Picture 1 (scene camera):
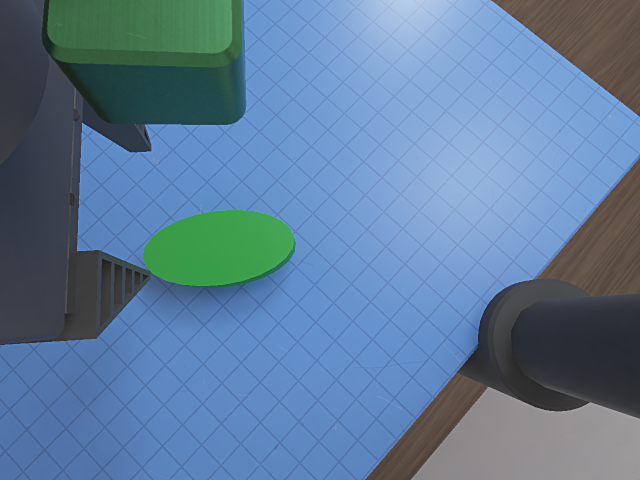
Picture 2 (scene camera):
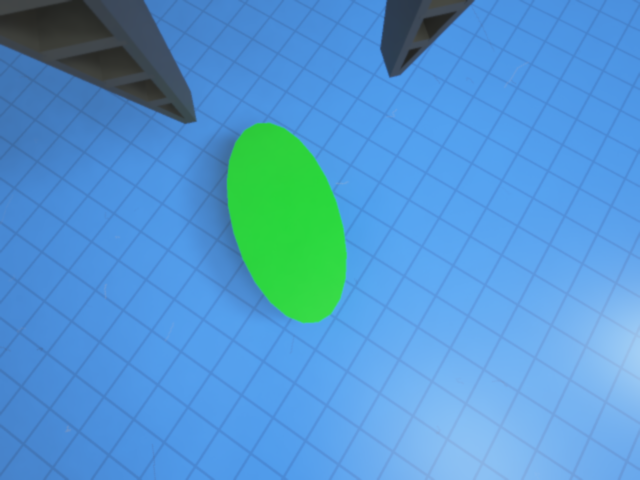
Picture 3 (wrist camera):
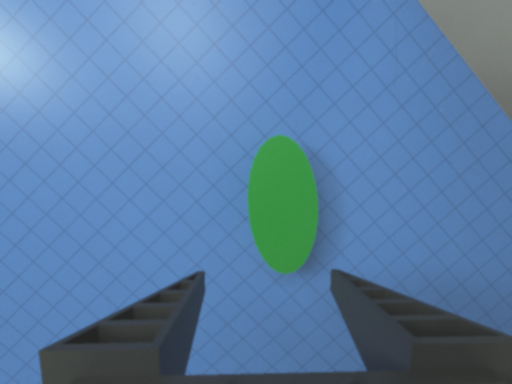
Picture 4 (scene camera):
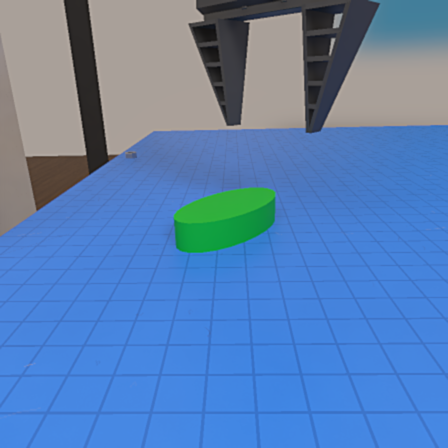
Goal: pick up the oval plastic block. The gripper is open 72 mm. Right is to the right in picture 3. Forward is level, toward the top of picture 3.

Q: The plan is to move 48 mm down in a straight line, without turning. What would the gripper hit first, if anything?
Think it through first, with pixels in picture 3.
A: Path of the gripper's tip: [268, 280] to [263, 251]
Height above the table: 78 mm to 29 mm
Nothing is in the way.
Answer: Nothing
